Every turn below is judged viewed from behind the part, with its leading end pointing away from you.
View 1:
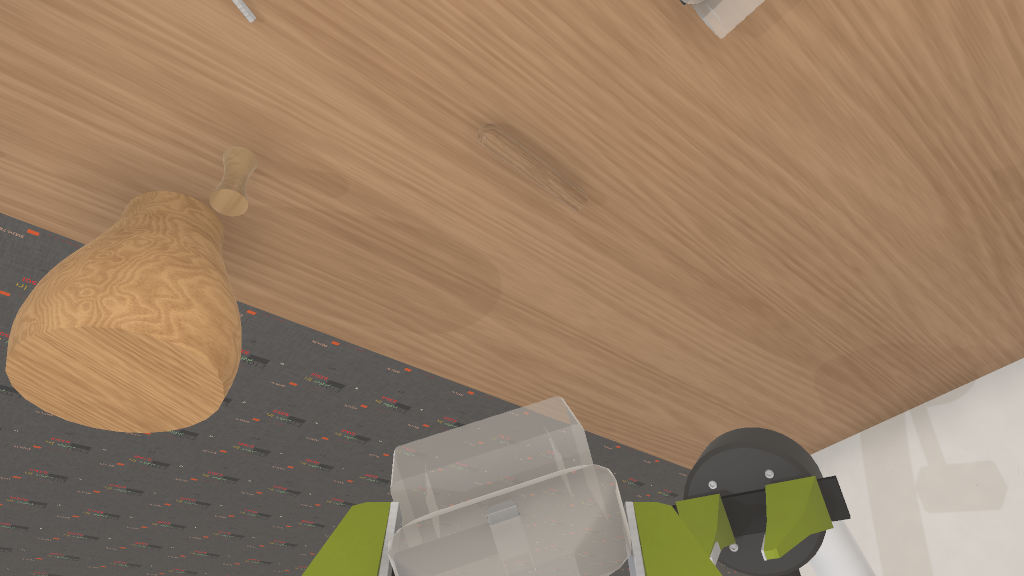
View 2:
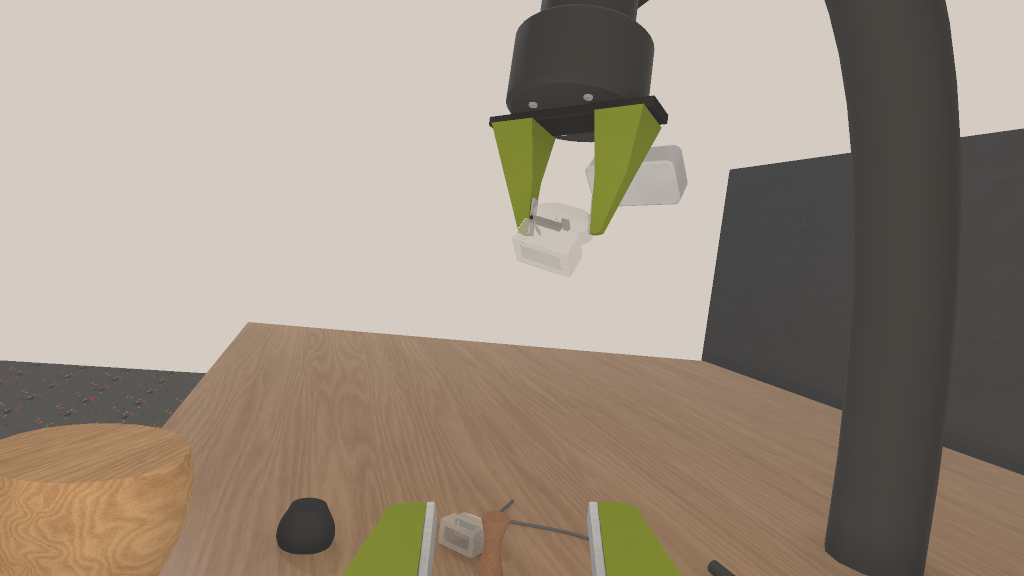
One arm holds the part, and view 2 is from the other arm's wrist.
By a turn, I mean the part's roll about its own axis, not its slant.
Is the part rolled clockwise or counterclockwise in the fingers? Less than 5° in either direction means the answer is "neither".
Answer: Counterclockwise
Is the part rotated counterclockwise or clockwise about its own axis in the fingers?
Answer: Counterclockwise
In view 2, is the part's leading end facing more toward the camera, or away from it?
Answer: Toward
